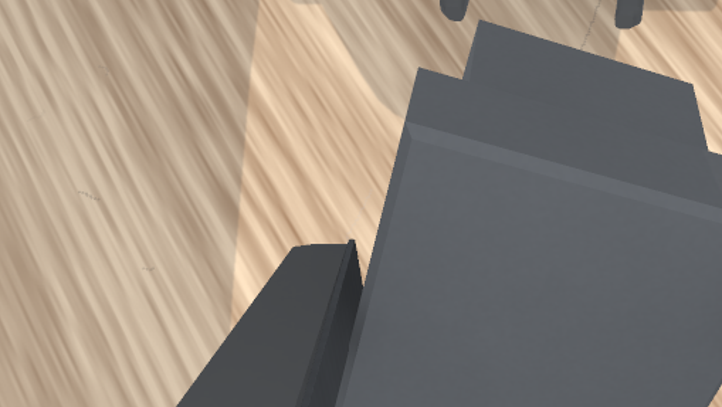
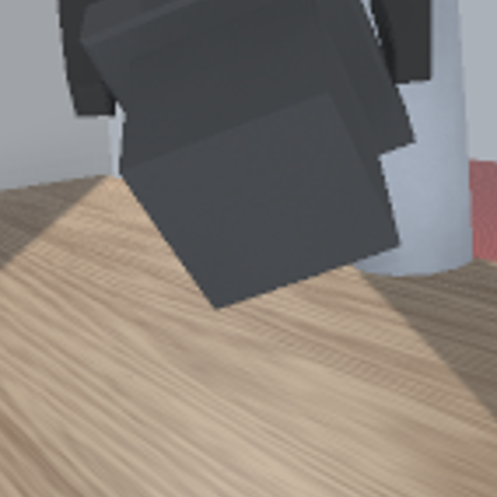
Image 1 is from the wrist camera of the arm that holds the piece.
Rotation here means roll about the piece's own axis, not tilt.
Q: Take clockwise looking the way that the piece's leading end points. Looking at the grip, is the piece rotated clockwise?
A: Yes
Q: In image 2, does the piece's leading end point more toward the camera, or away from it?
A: Toward
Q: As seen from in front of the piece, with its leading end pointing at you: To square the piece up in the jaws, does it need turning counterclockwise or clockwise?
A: Clockwise
